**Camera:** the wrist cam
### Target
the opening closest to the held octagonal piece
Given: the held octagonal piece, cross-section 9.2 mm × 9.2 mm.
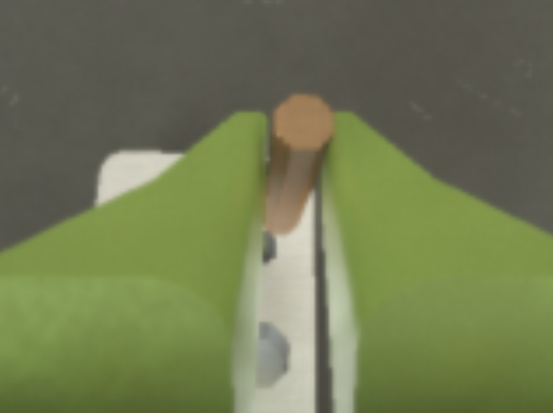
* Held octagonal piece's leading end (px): (280, 217)
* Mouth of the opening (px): (259, 246)
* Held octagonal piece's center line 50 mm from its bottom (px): (294, 160)
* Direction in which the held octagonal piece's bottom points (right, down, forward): [-0.07, 0.28, 0.96]
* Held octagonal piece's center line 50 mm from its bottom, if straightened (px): (299, 112)
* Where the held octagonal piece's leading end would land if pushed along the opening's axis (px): (274, 244)
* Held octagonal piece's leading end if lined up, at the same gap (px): (263, 218)
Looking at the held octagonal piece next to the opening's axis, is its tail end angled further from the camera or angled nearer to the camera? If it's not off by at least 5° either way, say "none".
Nearer
